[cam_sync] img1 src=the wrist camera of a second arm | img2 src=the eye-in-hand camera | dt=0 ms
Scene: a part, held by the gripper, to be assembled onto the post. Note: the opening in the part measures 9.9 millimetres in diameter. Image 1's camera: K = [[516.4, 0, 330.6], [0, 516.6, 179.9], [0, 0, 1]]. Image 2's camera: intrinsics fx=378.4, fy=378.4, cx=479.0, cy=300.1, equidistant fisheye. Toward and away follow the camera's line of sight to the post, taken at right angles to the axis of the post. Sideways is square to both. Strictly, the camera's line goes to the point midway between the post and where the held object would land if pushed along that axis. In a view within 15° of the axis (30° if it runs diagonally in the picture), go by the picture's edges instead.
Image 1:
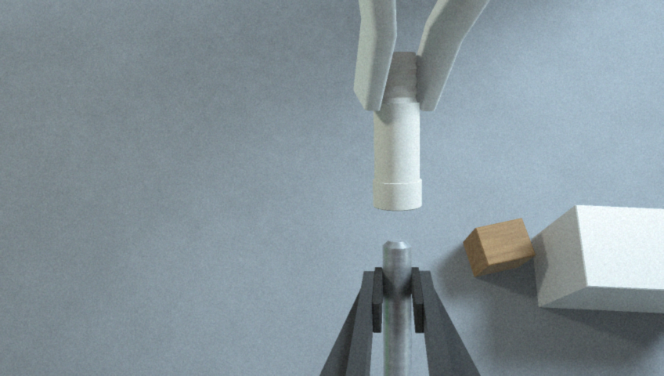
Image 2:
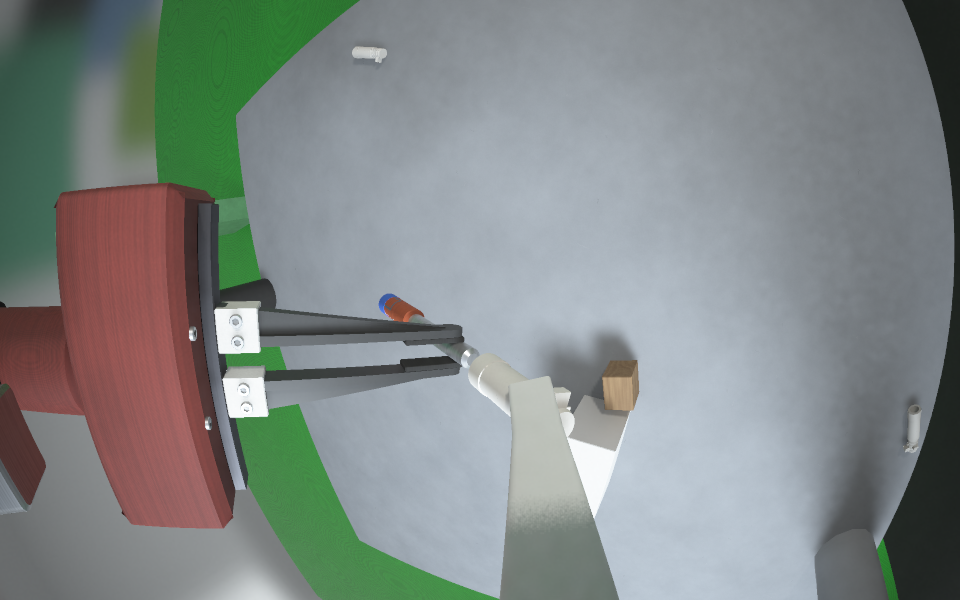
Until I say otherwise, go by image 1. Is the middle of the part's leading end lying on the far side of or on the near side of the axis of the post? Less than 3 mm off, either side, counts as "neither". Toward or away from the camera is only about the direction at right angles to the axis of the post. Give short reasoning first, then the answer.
Image 1: leading end at (397, 205), post at (396, 240)
Image 2: leading end at (485, 370), post at (472, 359)
Let g be the gap along the axis, d the offset away from image 1's camera, and s the offset to the right in image 1
s ≈ 0.2 mm
In image 1 it looks 10.7 mm out along the axis: 0.98 g + 0.18 d = 10.7
In image 2 it looks 0.9 mm across the axis (down is positive): -0.57 d + 0.82 s = 0.9
Solving: g = 11.2 mm, d = -1.3 mm
Final answer: neither
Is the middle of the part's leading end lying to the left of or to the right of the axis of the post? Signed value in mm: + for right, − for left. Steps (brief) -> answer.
Leading end at (397, 205), post at (396, 240)
Gap along the axis ≈ 11.1 mm
Pushed straight on, it lands at (397, 241)
Its miss has a component of 0.5 px right
Scale that way ≈ 3.2 px/mm
Offset = 0.5 / 3.2 = 0.2 mm
Final answer: 0.2
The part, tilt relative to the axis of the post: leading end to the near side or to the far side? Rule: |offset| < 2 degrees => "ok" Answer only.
far side
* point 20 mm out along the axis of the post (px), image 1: (396, 177)
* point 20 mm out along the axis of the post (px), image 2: (501, 378)
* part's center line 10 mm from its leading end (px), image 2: (498, 380)
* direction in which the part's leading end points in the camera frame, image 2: [-0.47, -0.23, 0.85]
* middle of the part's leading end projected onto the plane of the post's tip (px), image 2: (469, 360)
